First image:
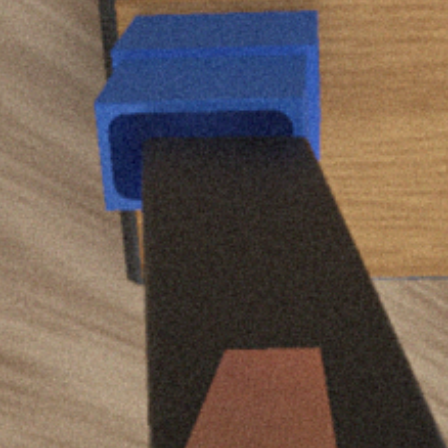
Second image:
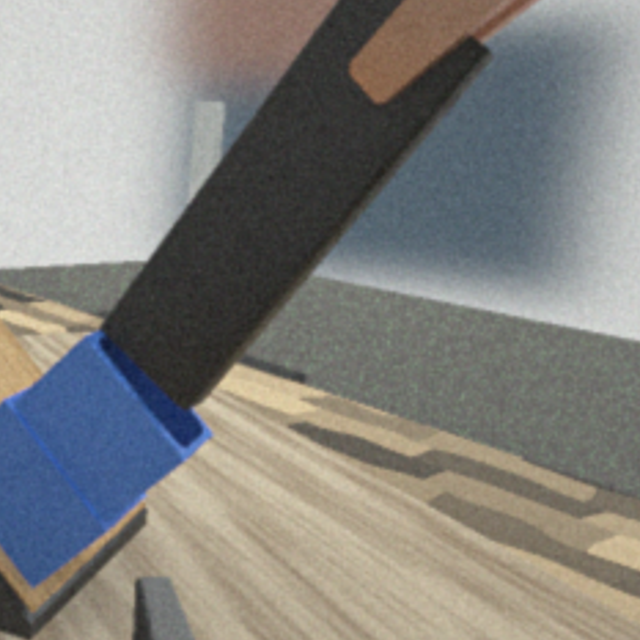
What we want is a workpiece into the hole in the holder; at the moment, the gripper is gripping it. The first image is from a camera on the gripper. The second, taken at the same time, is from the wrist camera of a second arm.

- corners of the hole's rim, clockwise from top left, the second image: [94, 340], [124, 327], [206, 430], [183, 451]
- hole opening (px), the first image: [202, 155]
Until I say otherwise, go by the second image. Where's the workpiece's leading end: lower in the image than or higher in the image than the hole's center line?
higher
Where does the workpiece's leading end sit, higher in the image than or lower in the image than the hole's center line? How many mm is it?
higher, 4 mm
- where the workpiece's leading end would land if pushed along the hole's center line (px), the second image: [144, 370]
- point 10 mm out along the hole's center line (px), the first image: [196, 176]
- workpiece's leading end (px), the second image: [152, 363]
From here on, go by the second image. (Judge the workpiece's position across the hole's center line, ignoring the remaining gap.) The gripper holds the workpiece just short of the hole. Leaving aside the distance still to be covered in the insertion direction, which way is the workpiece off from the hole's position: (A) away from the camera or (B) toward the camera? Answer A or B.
A
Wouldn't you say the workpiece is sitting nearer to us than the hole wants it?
No
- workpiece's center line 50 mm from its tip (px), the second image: [273, 208]
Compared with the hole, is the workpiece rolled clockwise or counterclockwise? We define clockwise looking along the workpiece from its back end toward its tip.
clockwise
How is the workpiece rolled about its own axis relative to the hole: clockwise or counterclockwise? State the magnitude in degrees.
clockwise, 5°
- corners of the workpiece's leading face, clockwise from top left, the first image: [140, 137], [311, 135], [307, 206], [141, 209]
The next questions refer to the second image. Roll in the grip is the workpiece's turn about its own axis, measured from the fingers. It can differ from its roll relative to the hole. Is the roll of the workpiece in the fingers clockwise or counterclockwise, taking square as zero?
clockwise
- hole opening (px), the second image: [152, 386]
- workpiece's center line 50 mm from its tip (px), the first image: [255, 300]
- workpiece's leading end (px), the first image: [226, 172]
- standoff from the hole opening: 3 mm
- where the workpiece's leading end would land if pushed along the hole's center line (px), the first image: [227, 166]
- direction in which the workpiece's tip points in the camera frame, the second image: [-0.56, 0.73, 0.40]
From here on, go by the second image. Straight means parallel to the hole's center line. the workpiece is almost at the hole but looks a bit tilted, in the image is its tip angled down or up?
its tip is angled down.
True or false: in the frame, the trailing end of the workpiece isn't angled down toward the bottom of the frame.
True
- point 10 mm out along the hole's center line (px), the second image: [179, 363]
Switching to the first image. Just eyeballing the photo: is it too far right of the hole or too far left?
It's too far right.
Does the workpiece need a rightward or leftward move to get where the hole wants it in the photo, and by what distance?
Leftward, 5 mm
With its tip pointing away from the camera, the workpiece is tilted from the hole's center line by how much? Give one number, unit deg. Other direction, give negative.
3
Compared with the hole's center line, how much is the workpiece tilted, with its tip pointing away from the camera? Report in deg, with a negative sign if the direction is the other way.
3
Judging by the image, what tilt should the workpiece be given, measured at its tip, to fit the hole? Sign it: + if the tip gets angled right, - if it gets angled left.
9°
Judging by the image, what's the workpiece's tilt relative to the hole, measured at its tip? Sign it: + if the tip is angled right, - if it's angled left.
-9°
